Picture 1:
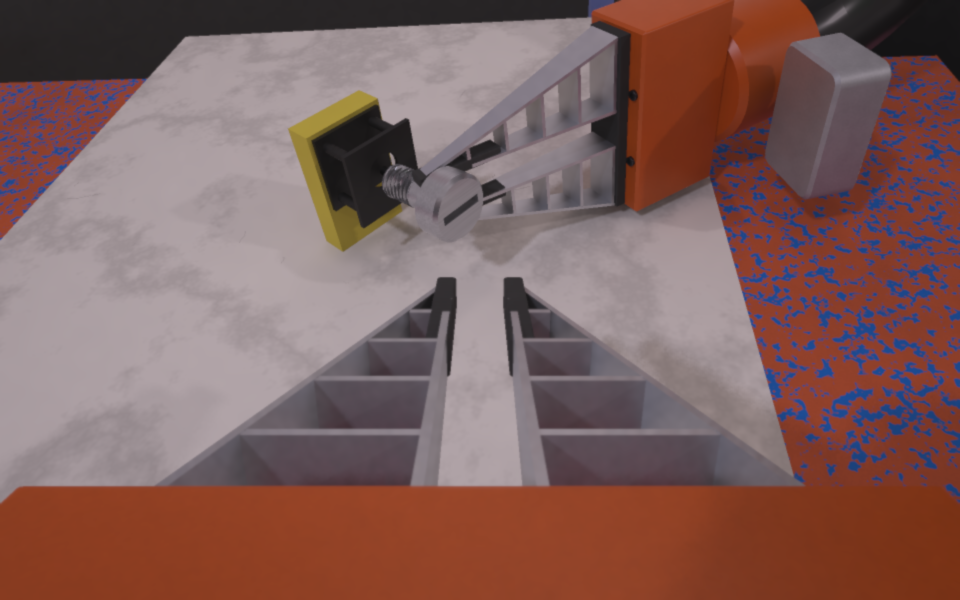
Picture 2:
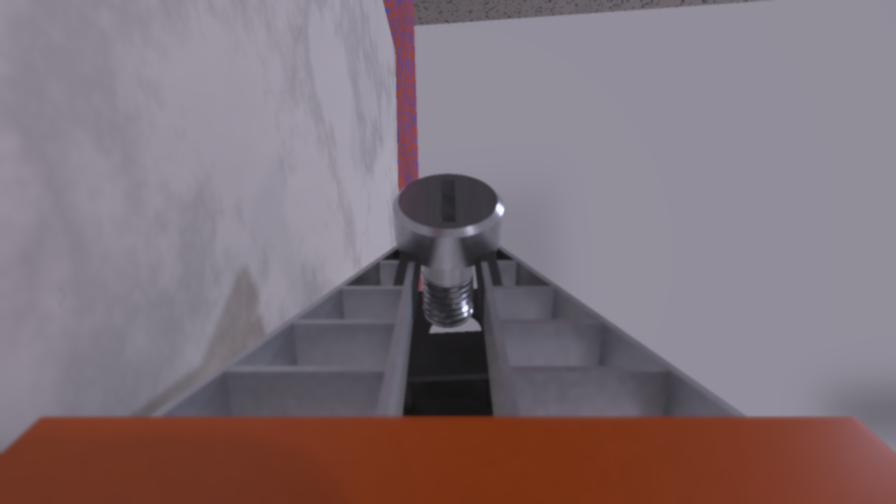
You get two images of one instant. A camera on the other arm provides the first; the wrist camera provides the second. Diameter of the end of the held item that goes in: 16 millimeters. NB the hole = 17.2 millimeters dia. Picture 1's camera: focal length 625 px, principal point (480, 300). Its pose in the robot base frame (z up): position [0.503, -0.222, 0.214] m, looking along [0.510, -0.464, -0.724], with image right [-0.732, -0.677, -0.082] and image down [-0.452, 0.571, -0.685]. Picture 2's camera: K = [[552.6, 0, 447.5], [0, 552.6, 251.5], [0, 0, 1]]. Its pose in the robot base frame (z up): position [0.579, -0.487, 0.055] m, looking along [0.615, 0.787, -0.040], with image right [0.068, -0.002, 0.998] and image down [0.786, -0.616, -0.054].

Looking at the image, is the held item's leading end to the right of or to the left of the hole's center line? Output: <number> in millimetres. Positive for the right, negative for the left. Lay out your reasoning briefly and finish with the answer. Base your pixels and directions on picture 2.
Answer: Leading end at (448, 311), hole at (454, 327)
Gap along the axis ≈ 7.0 mm
Pushed straight in, it lands at (449, 326)
Its miss has a component of 5.4 px to the left
Scale that way ≈ 3.05 px/mm
Offset = 5.4 / 3.05 = 1.8 mm
So: -1.8
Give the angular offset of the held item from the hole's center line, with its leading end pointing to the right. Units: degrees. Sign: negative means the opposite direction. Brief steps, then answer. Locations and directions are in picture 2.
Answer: Leading end at (448, 311)
30 mm back along its center line: (448, 236)
If it were straight, that would be at (440, 236)
The difference has a component of 7.0 px to the right
At about 3.49 px/mm, that's 7.0 / 3.49 = 2.0 mm
Its rear end leans asin(2.0 / 30) = 4° that way, so its leading end points to the left
So: -4
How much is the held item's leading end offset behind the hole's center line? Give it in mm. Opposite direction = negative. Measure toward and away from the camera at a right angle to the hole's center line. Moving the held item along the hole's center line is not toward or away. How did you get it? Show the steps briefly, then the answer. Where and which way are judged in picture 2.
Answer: Picture 2: leading end at (448, 311), hole at (454, 327)
Picture 1: leading end at (394, 180), hole at (384, 170)
Let g be the gap along the axis, d the offset away from picture 2's camera, and s the offset to the right in picture 2
s ≈ -1.8 mm
In picture 2 it looks 5.3 mm out along the axis: 0.7 g + 0.72 d + 0.01 s = 5.3
In picture 1 it looks 5.8 mm out along the axis: 0.72 g - 0.41 d - 0.56 s = 5.8
Solving: g = 7.0 mm, d = 0.6 mm
So: 0.6
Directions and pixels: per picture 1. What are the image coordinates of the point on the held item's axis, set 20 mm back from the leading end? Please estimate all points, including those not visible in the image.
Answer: (424, 193)
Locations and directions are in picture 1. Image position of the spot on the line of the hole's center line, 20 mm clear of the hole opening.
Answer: (413, 186)
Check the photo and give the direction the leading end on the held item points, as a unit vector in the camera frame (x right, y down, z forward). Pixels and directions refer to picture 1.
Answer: [-0.73, -0.40, 0.55]
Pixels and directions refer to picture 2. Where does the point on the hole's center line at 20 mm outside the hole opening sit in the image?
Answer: (451, 281)
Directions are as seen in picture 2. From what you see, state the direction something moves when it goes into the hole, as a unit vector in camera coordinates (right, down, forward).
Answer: [0.07, 0.79, 0.62]
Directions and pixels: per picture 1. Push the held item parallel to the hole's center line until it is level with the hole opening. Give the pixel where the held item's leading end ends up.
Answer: (384, 174)
